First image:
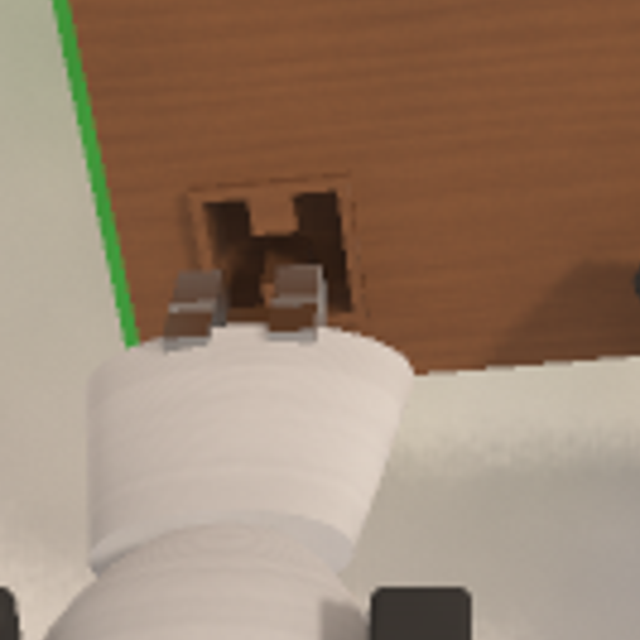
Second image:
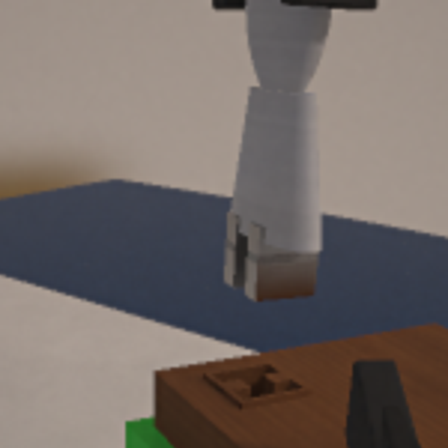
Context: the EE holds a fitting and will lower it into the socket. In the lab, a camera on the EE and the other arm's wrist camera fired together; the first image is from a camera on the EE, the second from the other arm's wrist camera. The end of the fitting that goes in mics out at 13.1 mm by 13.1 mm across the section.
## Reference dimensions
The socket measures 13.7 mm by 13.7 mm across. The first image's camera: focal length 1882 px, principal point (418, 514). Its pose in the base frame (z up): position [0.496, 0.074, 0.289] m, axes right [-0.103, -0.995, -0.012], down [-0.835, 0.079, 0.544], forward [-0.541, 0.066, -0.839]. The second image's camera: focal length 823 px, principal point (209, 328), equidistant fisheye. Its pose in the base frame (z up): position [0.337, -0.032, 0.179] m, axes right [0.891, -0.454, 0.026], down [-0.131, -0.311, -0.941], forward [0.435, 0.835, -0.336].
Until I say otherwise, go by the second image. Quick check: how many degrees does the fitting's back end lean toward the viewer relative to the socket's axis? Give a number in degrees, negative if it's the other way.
0
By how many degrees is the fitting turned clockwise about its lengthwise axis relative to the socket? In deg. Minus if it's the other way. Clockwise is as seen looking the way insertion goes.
2
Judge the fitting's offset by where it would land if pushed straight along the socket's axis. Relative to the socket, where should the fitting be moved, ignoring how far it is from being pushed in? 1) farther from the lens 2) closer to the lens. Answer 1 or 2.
2
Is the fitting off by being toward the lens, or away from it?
Away from the lens, 1.1 mm.
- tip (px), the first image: (258, 329)
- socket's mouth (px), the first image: (279, 258)
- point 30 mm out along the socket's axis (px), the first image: (253, 404)
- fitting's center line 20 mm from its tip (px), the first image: (240, 435)
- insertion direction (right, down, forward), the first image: [0.01, -0.54, 0.84]
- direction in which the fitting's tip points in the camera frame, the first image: [0.00, -0.53, 0.85]
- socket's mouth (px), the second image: (257, 381)
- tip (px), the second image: (268, 289)
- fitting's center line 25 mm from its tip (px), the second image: (277, 162)
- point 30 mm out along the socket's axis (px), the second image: (264, 235)
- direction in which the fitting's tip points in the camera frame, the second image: [-0.05, 0.94, 0.34]
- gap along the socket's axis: 19.0 mm
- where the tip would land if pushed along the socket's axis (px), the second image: (263, 379)
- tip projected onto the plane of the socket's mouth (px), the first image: (274, 243)
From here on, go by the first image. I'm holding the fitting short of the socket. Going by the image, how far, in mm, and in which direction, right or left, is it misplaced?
0.8 mm, left
